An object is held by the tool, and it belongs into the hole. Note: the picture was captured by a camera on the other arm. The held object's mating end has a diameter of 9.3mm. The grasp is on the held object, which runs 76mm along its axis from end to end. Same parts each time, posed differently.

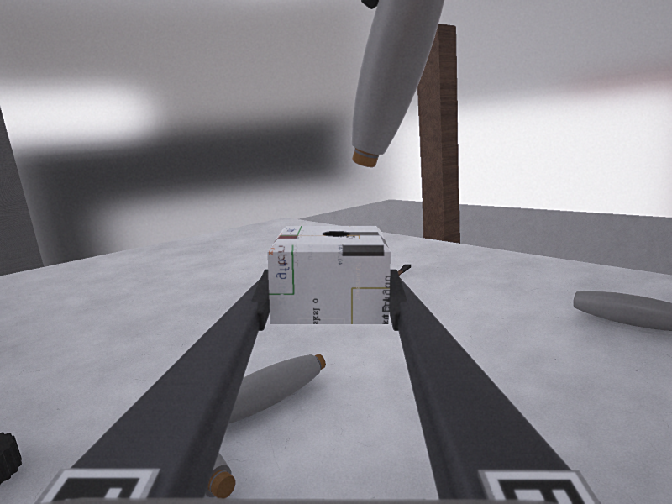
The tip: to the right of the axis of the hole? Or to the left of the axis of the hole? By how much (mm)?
right, 10 mm

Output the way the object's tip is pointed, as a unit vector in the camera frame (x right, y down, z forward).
[-0.25, 0.84, 0.48]

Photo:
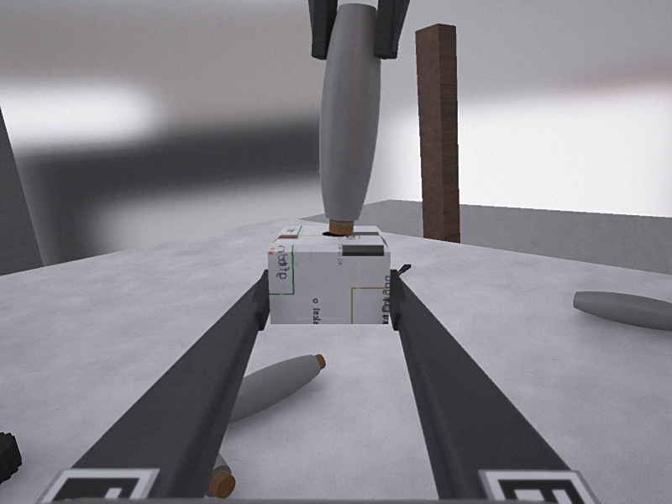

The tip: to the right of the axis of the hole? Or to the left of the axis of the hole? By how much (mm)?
right, 2 mm

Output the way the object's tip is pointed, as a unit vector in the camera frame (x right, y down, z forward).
[-0.07, 0.96, 0.28]

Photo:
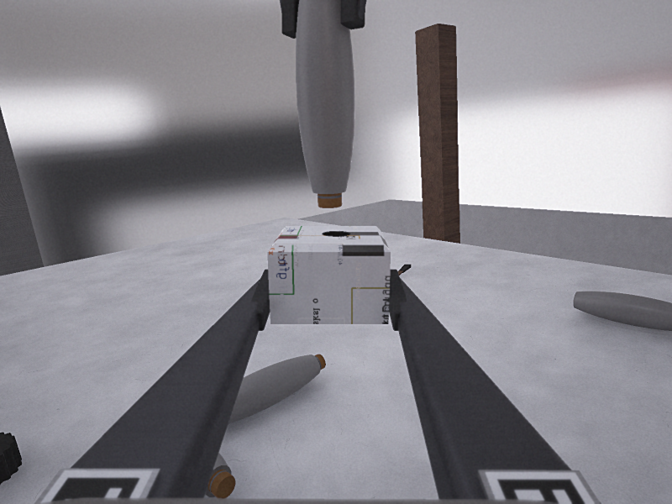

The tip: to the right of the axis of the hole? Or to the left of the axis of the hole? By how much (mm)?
left, 2 mm

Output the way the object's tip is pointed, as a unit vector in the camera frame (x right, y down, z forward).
[0.03, 0.96, 0.29]

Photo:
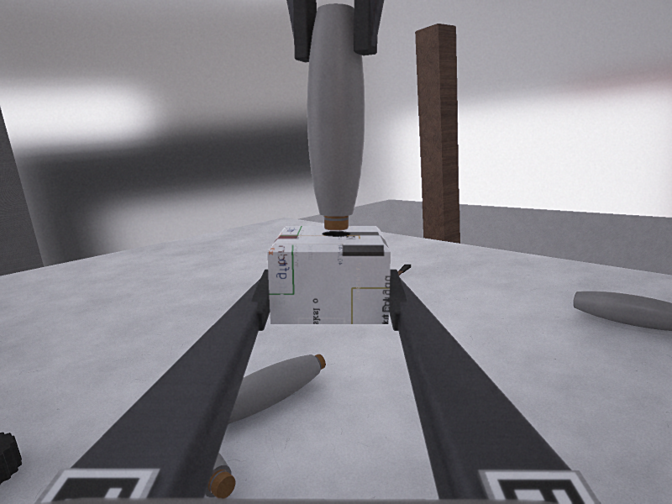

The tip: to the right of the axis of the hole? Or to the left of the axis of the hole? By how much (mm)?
0 mm

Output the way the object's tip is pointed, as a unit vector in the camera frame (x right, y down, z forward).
[0.00, 0.97, 0.25]

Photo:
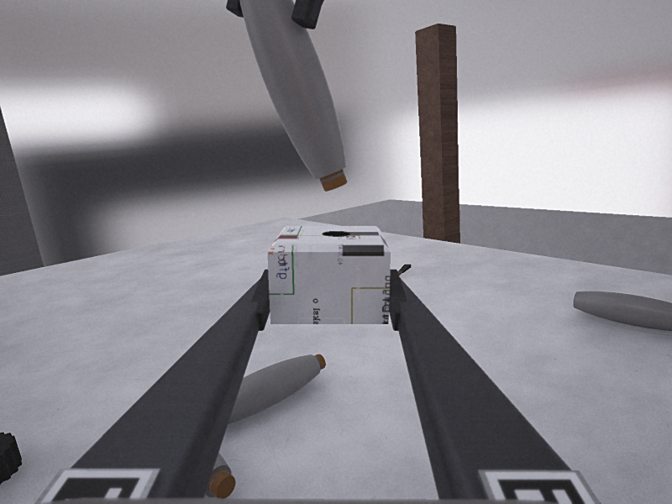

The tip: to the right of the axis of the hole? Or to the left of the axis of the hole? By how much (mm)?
0 mm

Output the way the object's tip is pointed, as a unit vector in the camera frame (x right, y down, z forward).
[0.36, 0.90, 0.25]

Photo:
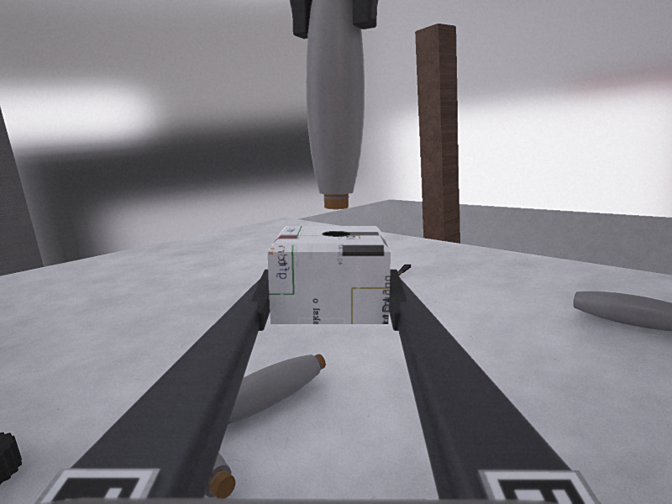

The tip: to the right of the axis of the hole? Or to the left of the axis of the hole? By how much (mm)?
0 mm

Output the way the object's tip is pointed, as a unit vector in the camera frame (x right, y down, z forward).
[0.01, 0.97, 0.24]

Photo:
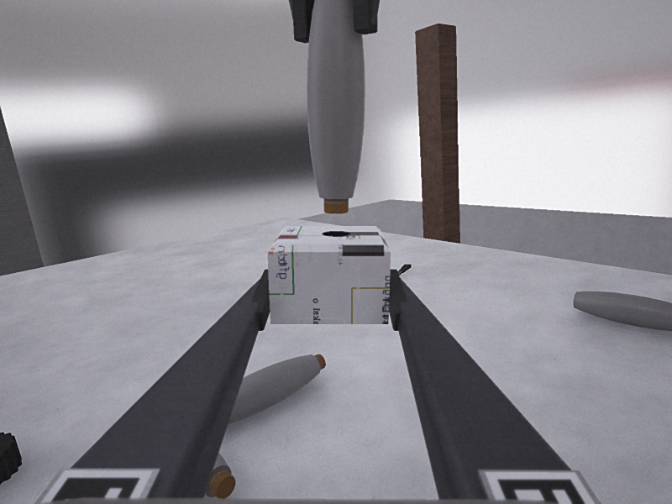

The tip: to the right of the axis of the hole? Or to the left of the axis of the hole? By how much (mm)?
0 mm

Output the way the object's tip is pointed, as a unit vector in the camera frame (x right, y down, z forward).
[0.00, 0.97, 0.25]

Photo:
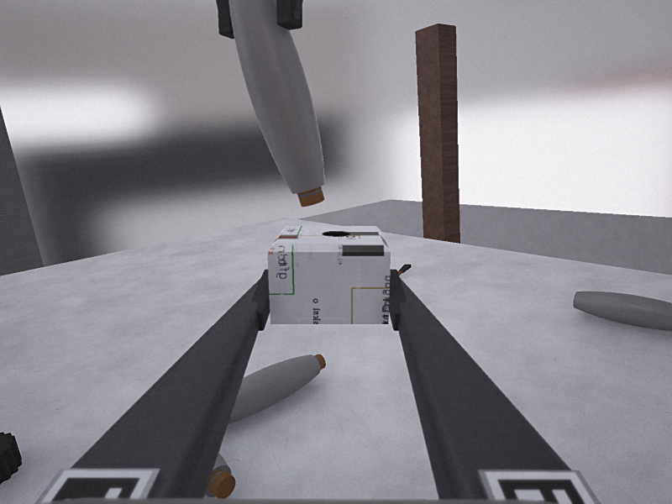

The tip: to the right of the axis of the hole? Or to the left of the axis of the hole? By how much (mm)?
left, 9 mm

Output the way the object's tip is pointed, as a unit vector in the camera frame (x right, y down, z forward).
[0.28, 0.92, 0.27]
